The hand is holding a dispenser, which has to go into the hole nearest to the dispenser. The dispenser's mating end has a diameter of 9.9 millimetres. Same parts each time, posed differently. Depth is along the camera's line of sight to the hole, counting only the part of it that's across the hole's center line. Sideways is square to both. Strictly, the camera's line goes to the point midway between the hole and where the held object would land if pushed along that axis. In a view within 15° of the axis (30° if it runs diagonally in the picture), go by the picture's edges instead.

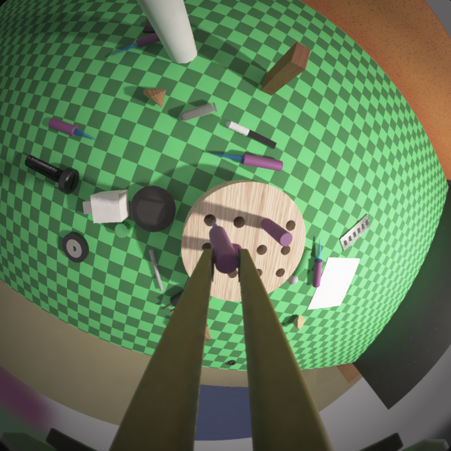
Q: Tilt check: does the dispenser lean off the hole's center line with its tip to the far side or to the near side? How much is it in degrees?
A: 0°
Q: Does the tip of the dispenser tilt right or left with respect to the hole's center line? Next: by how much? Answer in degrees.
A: 1° right
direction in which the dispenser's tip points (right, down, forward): [-0.16, -0.29, 0.94]

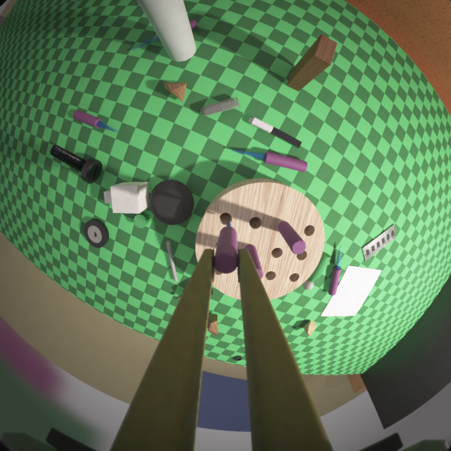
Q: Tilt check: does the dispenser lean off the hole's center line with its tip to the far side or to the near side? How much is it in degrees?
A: 3° to the far side
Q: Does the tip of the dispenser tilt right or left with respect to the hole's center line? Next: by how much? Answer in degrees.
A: 2° right
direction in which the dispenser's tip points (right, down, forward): [0.03, -0.28, 0.96]

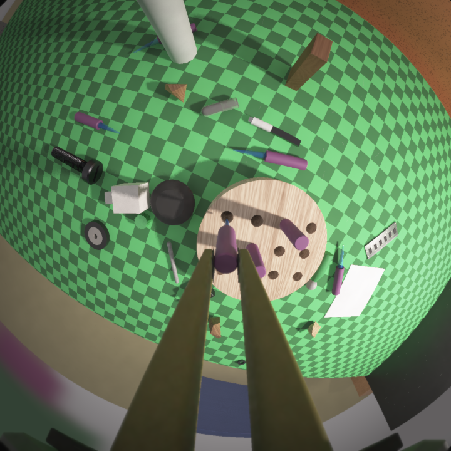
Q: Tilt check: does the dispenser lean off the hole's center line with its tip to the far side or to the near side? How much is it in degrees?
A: 0°
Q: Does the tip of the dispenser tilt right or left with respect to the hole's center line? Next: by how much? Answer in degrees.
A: 0°
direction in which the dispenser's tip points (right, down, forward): [0.00, -0.30, 0.95]

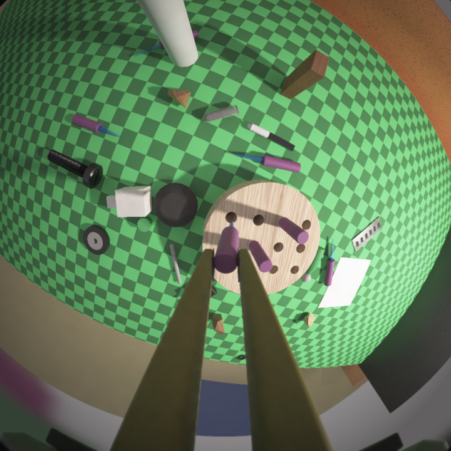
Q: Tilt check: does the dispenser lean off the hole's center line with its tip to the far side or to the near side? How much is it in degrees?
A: 5° to the far side
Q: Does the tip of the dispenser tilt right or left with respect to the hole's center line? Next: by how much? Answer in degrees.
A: 9° right
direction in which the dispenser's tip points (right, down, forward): [0.06, -0.28, 0.96]

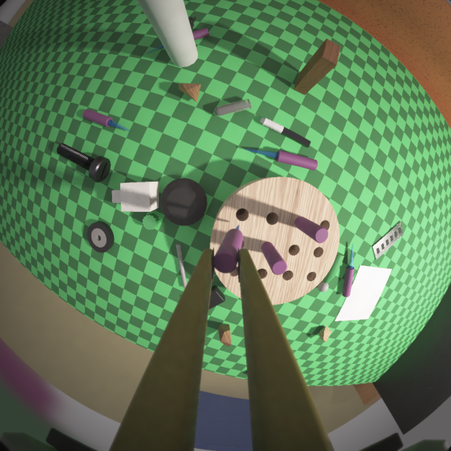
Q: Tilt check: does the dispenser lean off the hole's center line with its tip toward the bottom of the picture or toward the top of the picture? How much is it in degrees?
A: 1° up
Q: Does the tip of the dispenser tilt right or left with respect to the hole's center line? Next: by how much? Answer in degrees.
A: 9° right
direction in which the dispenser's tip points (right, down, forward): [0.14, -0.23, 0.96]

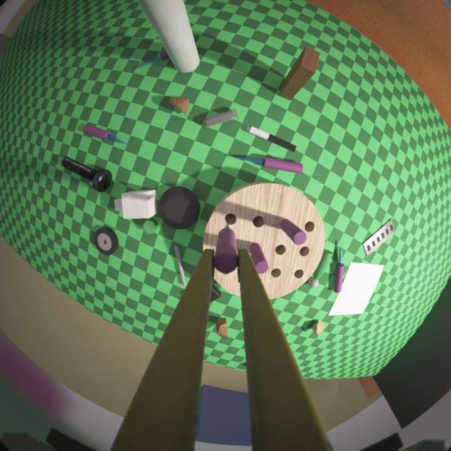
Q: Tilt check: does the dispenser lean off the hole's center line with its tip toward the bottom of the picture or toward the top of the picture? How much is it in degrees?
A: 0°
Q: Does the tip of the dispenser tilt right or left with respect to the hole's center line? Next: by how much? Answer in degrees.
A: 0°
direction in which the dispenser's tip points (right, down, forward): [0.00, -0.25, 0.97]

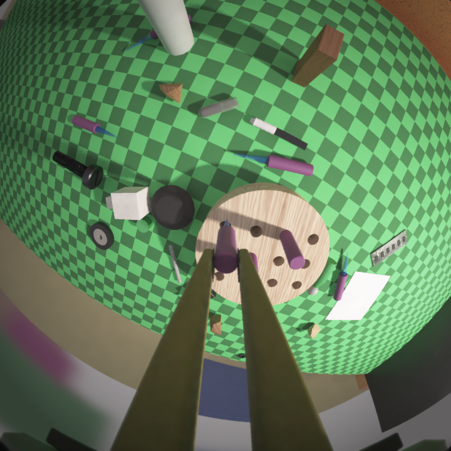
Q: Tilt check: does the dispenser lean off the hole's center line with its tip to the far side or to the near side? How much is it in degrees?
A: 6° to the far side
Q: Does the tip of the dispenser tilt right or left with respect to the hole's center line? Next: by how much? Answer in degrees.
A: 3° left
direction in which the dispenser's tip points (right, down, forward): [0.00, -0.30, 0.95]

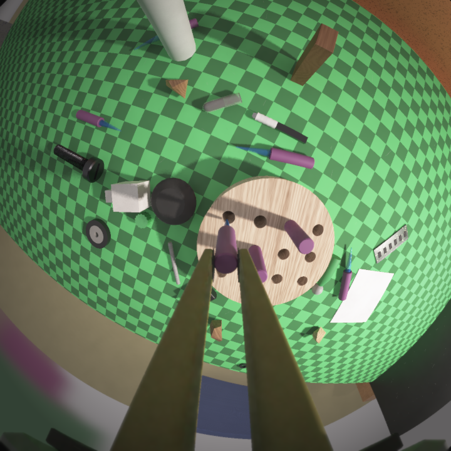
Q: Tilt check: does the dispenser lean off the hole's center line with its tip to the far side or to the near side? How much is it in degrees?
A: 0°
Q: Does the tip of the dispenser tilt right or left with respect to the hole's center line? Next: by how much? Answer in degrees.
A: 3° left
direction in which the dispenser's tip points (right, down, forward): [0.00, -0.30, 0.95]
